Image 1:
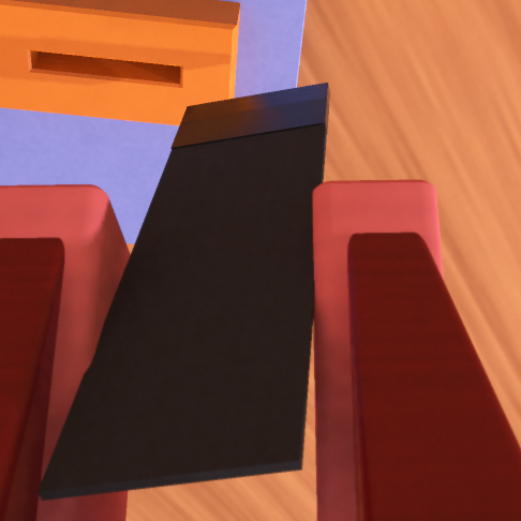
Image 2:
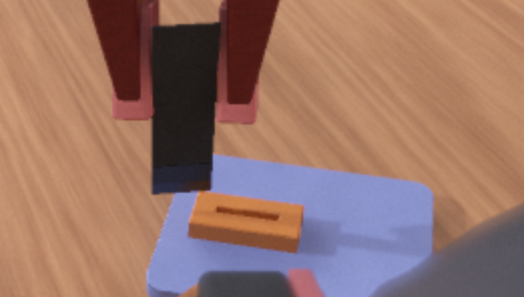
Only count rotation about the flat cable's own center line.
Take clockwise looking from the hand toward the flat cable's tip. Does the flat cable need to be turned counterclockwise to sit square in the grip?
no
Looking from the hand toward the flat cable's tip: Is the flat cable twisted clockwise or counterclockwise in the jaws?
counterclockwise
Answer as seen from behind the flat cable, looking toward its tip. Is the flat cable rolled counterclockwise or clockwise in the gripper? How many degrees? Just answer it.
11° counterclockwise
